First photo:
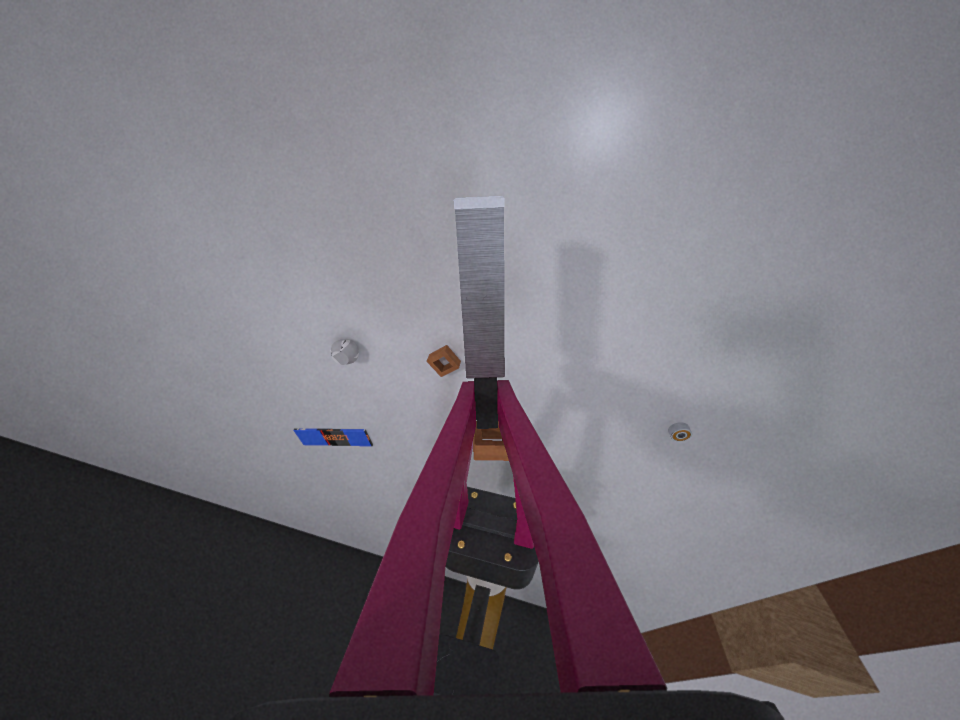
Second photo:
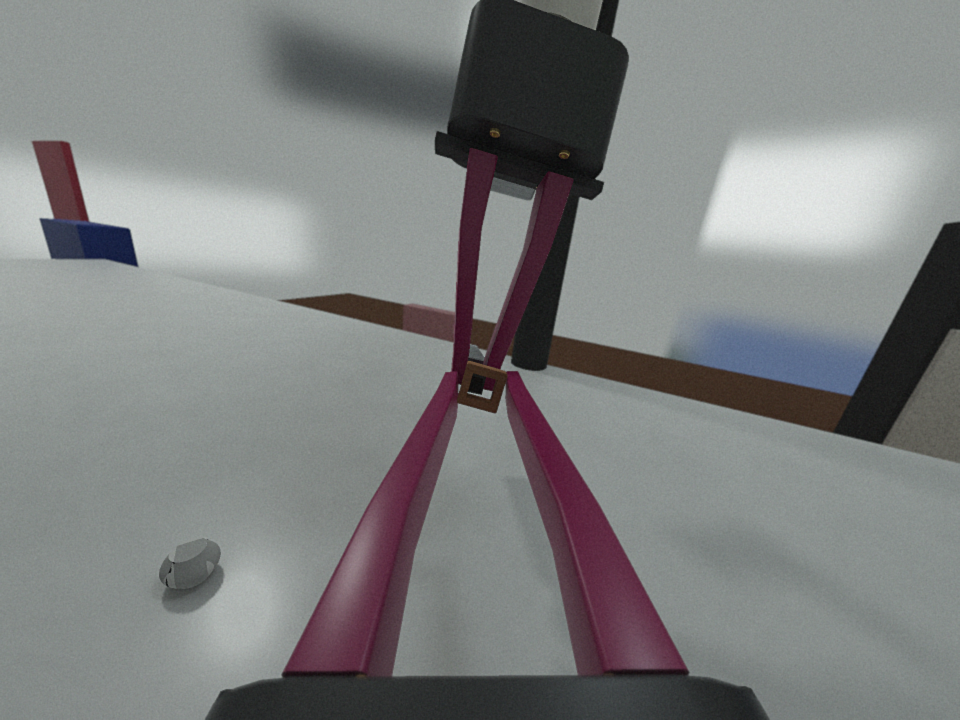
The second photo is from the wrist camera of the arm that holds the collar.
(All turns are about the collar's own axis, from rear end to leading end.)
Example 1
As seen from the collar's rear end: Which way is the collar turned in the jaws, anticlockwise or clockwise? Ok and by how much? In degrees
Clockwise, 16 degrees
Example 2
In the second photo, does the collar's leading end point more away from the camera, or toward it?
Away
